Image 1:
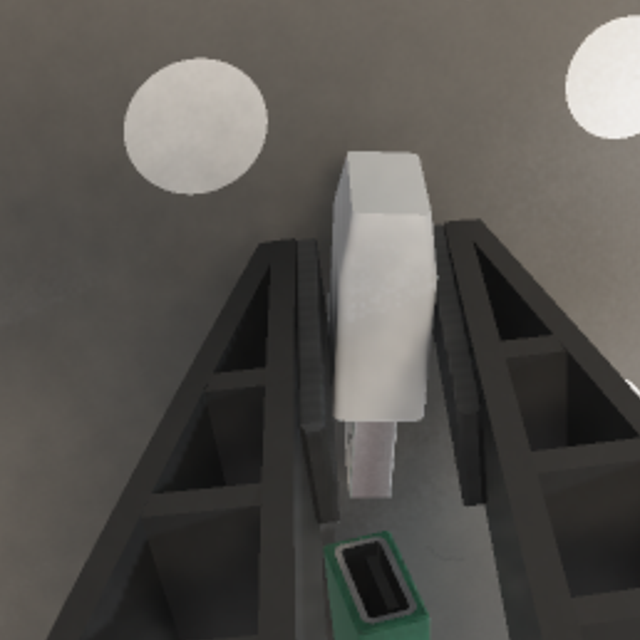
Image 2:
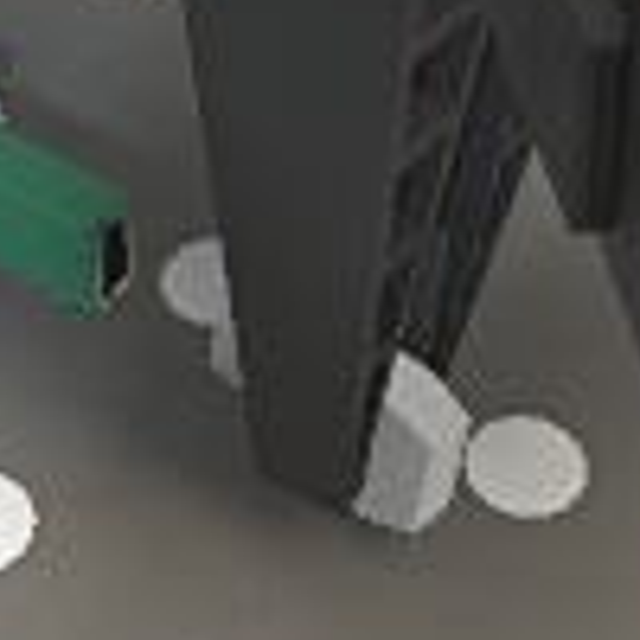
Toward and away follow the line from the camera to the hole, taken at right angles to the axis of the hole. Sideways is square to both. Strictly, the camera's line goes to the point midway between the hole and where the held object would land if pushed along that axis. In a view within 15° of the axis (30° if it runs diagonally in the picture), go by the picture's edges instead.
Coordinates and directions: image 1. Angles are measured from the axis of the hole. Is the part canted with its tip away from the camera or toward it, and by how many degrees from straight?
Tip toward the camera, 2°
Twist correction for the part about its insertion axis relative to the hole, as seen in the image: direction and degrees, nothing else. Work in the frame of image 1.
counterclockwise 13°
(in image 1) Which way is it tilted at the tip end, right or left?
left
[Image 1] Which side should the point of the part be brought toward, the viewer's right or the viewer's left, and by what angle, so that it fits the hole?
The viewer's right, 7°
